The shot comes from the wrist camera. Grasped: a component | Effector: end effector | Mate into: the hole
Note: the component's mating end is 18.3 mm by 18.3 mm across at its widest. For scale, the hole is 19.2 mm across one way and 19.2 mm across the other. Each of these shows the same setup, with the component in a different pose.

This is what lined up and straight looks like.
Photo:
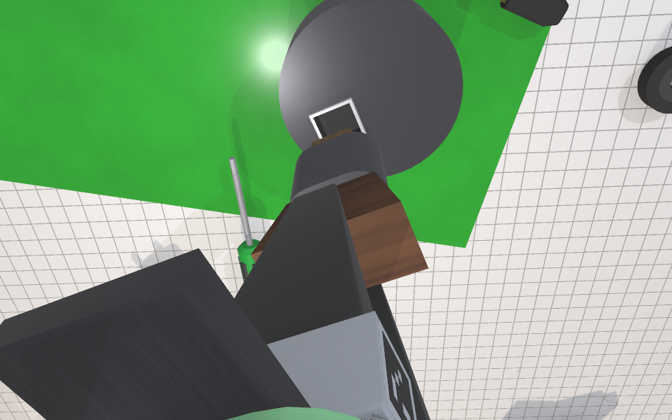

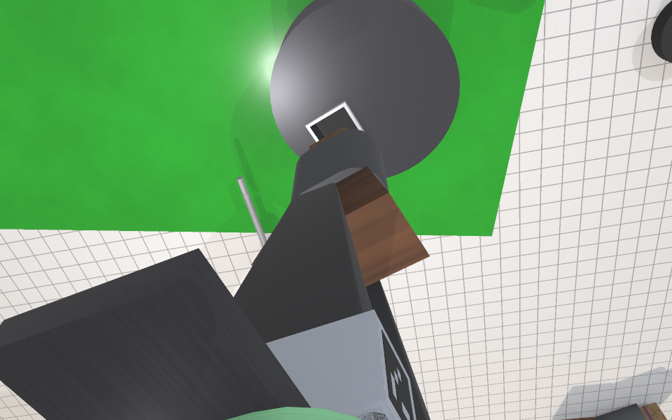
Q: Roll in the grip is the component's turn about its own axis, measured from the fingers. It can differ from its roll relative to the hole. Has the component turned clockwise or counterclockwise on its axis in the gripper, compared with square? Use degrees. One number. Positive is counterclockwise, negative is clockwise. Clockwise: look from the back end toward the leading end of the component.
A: 9

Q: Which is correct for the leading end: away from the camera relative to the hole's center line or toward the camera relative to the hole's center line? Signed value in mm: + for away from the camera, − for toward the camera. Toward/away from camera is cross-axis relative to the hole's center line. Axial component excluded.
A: 0

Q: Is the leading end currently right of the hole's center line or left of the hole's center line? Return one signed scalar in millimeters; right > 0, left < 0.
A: 0

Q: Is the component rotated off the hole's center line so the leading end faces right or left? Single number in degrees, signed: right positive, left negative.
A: 0

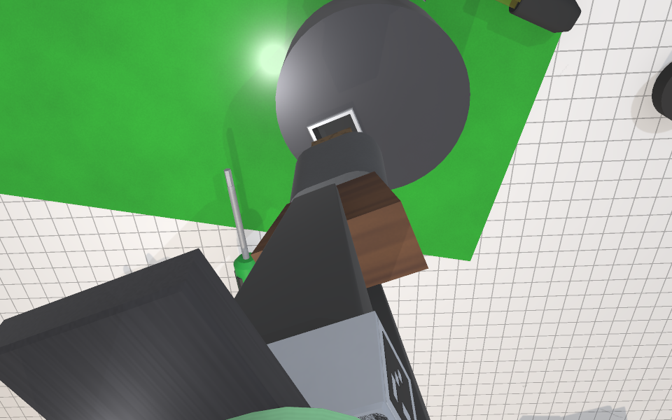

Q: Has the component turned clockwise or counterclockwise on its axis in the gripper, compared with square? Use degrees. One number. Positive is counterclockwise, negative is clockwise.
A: 0

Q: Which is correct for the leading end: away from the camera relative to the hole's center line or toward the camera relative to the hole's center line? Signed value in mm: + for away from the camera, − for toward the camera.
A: 0

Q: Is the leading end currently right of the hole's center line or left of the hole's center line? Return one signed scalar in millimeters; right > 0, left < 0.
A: 0

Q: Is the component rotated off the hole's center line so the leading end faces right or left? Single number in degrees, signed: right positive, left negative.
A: 0

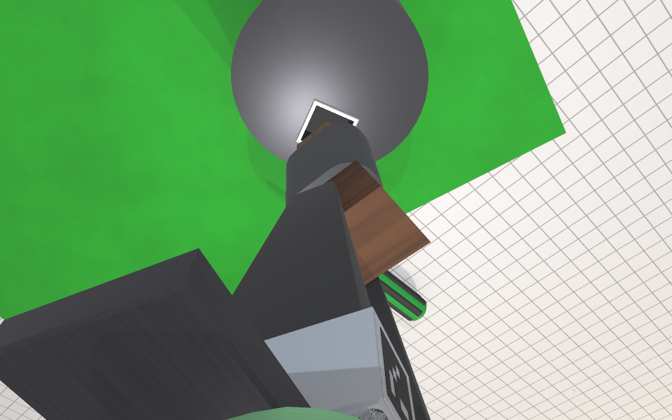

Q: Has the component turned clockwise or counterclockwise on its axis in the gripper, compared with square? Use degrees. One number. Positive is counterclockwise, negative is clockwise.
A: 16

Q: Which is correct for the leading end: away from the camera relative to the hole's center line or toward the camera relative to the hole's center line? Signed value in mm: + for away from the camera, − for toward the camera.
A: 0

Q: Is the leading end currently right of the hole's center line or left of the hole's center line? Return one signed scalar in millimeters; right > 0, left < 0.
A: 0

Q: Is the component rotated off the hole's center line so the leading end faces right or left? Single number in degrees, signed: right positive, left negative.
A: -5

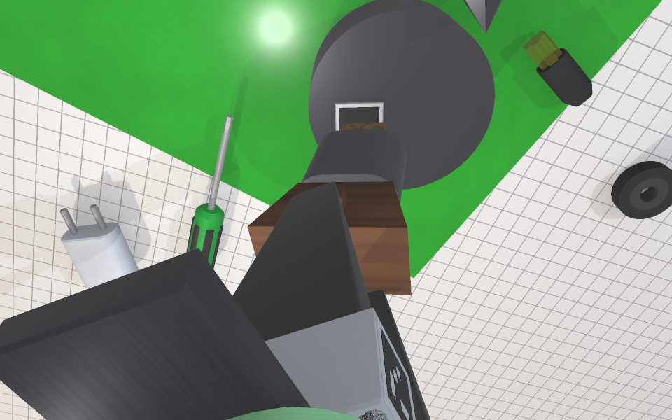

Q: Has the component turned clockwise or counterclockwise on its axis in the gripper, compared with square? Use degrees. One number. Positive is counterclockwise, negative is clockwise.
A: -16

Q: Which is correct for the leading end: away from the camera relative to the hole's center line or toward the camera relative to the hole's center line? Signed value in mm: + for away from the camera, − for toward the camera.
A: -2

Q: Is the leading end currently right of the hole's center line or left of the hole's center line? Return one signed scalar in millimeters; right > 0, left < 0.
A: 2

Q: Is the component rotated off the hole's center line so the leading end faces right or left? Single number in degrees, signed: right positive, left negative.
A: 11

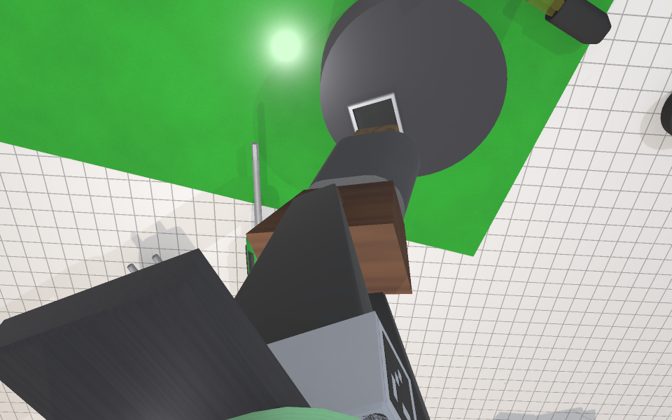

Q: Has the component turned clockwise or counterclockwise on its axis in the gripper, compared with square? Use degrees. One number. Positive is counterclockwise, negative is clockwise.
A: -6

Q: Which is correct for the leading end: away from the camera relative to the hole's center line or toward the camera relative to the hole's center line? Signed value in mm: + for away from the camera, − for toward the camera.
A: 0

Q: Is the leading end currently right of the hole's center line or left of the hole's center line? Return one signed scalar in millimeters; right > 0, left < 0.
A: 0

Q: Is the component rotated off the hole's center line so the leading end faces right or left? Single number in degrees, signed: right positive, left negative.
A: 18

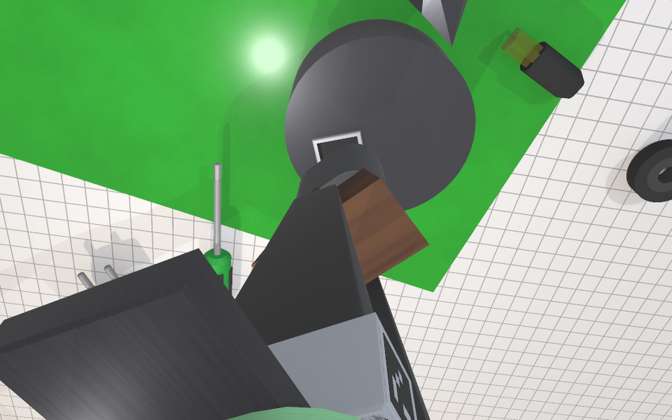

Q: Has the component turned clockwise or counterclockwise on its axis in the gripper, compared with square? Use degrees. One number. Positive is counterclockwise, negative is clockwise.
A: 13

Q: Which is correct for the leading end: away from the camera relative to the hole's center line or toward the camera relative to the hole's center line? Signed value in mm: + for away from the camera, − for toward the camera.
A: 0

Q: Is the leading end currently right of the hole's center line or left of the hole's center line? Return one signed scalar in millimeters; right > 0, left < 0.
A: 0

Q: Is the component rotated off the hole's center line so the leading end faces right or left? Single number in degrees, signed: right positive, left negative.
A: 1

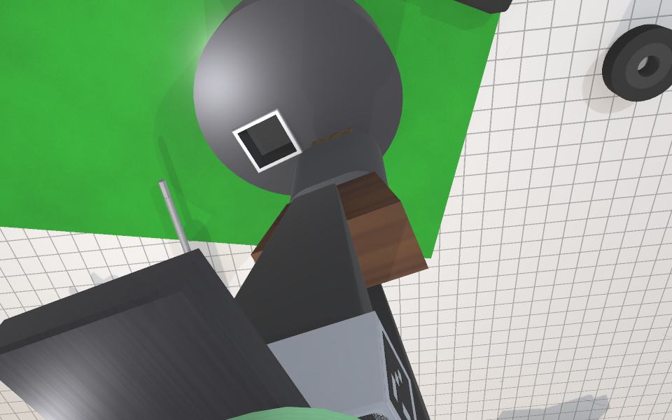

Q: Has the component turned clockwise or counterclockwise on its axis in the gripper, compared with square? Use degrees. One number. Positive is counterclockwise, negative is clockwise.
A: 0

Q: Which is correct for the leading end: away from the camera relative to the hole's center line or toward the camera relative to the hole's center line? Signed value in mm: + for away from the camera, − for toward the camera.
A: 3

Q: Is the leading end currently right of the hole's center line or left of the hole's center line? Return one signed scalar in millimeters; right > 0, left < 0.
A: 32

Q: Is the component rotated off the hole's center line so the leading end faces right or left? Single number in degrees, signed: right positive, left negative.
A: 2
